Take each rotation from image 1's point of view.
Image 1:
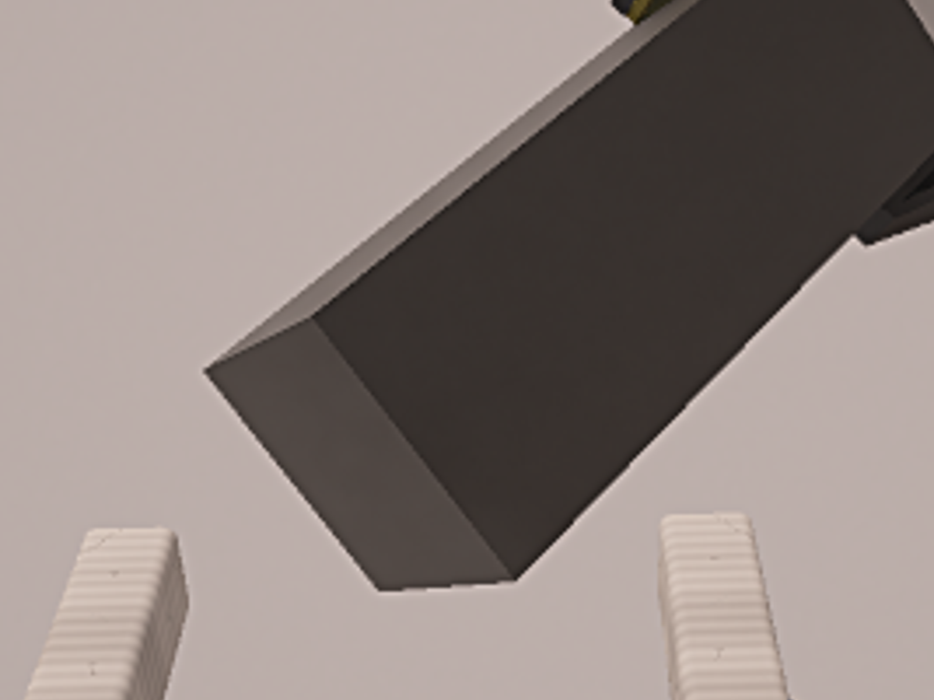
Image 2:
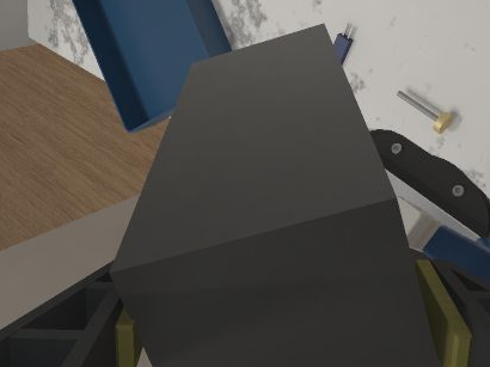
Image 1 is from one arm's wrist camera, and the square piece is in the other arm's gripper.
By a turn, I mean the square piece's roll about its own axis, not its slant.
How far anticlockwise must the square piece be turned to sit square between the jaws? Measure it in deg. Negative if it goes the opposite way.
18
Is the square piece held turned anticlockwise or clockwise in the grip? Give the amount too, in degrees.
clockwise, 18°
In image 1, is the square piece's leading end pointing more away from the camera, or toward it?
toward
